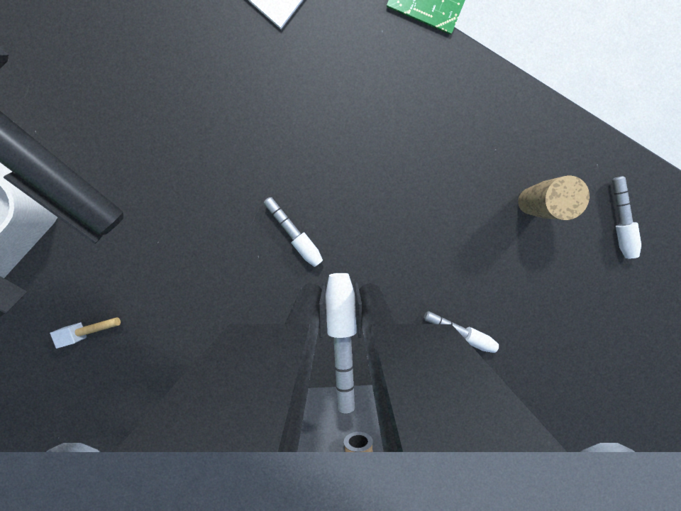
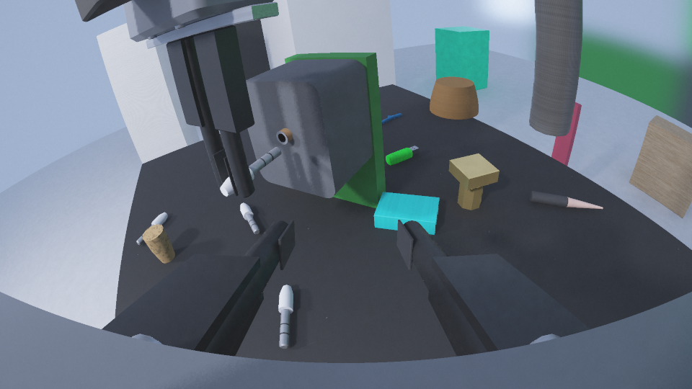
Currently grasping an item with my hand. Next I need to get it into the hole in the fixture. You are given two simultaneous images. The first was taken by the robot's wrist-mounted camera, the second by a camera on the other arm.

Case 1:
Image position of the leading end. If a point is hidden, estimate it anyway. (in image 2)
(278, 150)

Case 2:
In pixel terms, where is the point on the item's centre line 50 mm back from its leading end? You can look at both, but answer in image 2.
(225, 190)

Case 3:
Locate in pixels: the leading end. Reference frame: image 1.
(346, 410)

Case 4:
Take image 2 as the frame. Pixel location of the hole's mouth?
(281, 137)

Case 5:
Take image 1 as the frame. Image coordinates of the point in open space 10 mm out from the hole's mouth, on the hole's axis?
(356, 415)

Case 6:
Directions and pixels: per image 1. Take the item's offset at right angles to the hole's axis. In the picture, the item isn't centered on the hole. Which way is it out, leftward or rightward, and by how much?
Leftward, 3.8 mm

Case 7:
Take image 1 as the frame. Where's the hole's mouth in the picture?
(358, 441)

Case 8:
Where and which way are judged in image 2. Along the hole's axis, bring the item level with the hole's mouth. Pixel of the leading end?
(287, 144)

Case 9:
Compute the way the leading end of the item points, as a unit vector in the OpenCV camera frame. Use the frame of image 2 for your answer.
[0.51, -0.55, 0.66]

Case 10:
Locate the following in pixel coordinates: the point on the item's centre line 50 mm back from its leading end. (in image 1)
(339, 277)

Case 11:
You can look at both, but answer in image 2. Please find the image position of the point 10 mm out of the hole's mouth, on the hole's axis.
(272, 144)

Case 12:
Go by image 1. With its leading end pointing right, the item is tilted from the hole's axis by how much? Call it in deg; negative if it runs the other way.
0

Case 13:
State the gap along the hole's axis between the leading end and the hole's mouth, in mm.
9.2 mm

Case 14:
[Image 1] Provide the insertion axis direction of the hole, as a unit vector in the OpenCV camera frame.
[0.05, 0.99, 0.12]

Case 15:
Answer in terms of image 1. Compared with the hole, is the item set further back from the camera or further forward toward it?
Further back

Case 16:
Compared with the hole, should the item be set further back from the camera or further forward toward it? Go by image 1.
Further forward

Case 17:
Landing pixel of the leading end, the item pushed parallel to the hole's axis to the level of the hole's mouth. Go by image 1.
(347, 433)

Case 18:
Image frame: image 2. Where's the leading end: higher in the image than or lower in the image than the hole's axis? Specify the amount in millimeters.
Lower, 5.8 mm

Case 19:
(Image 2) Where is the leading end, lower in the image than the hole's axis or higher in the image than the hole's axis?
Lower
